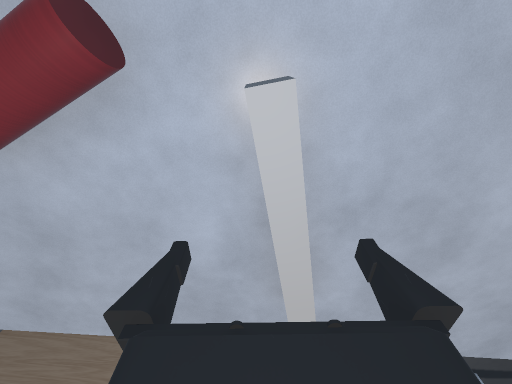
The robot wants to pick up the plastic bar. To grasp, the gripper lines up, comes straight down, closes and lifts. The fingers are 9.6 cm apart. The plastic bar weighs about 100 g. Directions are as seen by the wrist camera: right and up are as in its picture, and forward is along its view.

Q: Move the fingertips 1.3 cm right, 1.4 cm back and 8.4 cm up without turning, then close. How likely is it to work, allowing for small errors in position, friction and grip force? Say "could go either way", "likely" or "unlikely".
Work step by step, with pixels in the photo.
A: Open fingertips: (207, 95) and (393, 93)
Their height above the table: 1.3 cm
Way in: clear.
The fingers overlap it by 1.1 cm from their tips.
Width at the pads: 2.4 cm
Once gripped, the pads press on it about 5° from head-on.
Weight: about 100 g
Center of mass: (288, 231), 9.3 cm horizontally from the middle of where it's gripped
The pads can hold that.
Answer: likely

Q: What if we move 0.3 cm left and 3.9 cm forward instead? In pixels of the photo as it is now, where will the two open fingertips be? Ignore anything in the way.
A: (200, 237) and (329, 235)

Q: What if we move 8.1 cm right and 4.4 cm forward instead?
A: (311, 235) and (435, 233)

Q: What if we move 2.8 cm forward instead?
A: (201, 240) and (338, 238)

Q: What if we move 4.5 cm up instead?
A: (190, 172) and (356, 170)
